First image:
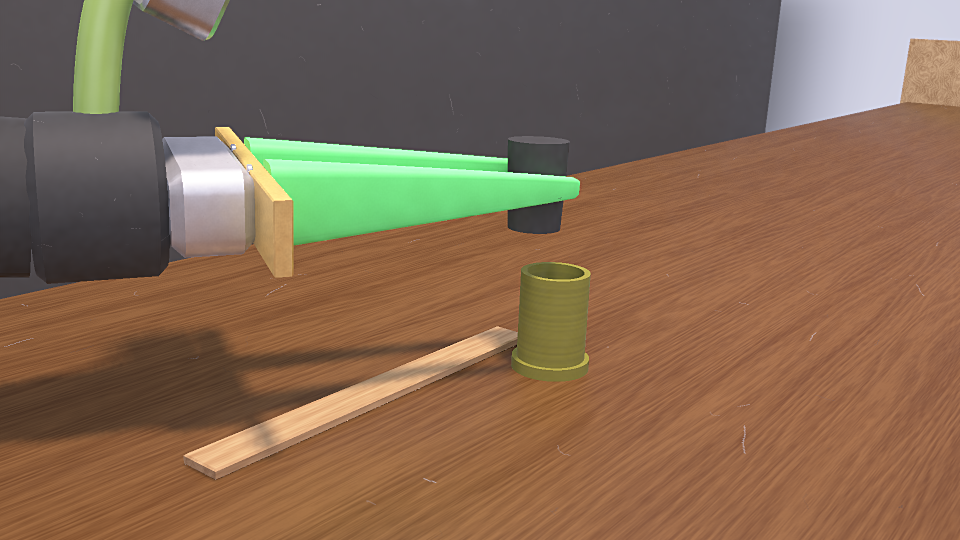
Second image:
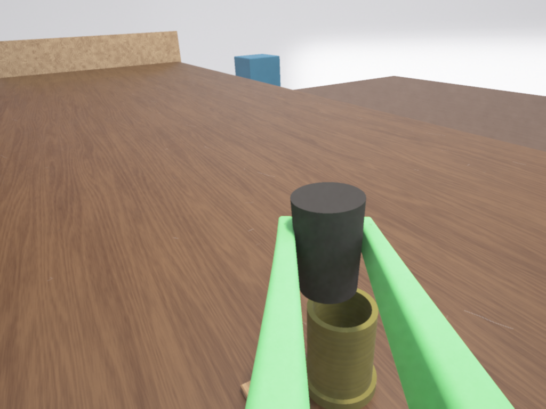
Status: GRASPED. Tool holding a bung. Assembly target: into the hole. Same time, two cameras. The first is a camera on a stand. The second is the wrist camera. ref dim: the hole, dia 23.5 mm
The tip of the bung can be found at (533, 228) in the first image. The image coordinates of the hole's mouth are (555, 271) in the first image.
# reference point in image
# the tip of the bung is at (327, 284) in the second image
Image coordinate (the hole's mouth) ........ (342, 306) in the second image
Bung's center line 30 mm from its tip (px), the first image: (538, 154)
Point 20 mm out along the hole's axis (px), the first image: (558, 223)
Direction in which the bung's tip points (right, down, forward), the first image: [-0.04, 0.97, 0.26]
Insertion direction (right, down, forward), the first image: [-0.04, 0.96, 0.28]
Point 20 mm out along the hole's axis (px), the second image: (343, 265)
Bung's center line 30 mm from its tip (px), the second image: (327, 211)
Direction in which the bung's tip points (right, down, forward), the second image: [0.06, 0.90, 0.43]
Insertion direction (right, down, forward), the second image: [0.04, 0.90, 0.44]
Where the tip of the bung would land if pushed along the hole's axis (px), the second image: (326, 320)
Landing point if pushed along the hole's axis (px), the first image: (531, 268)
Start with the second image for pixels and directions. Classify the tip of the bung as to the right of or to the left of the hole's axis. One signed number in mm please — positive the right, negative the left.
-5.7
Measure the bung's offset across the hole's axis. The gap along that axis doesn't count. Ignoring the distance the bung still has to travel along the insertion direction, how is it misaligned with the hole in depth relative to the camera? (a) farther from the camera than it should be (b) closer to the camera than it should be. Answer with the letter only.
b
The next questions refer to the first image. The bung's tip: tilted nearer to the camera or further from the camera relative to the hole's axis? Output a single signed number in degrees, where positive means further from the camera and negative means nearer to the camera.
-1
